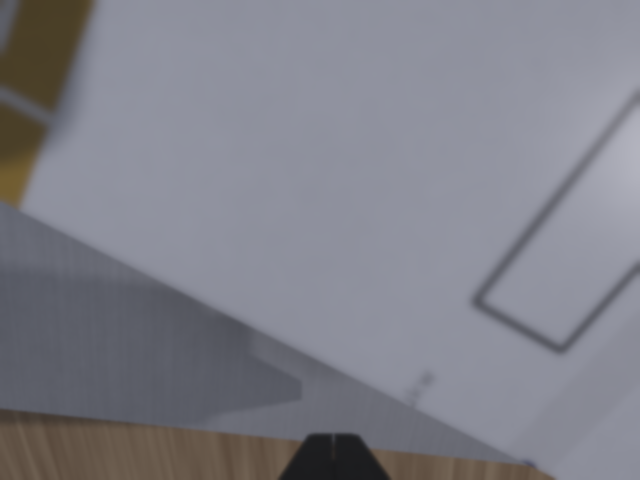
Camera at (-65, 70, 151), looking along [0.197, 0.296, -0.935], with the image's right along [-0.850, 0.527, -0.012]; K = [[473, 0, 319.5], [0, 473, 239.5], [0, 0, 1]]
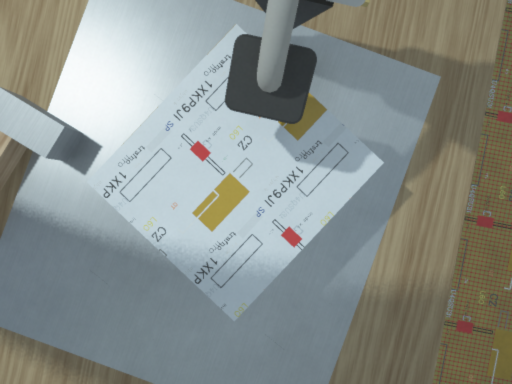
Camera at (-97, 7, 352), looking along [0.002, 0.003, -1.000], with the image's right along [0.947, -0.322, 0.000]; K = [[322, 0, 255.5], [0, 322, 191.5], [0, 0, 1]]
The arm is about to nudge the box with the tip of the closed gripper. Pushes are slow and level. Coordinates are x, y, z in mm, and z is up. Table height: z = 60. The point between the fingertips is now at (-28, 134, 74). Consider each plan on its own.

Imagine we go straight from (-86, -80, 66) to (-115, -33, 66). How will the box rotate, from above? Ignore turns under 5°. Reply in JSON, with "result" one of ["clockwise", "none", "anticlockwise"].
{"result": "clockwise"}

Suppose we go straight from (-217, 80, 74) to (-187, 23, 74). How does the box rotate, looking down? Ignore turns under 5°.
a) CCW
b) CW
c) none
a

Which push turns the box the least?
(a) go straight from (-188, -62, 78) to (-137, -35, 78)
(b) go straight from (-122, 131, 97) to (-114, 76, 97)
(b)

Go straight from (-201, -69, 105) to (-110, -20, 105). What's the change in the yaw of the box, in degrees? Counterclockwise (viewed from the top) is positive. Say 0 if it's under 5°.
19

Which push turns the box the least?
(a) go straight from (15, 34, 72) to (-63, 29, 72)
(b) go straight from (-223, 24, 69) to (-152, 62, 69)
(a)
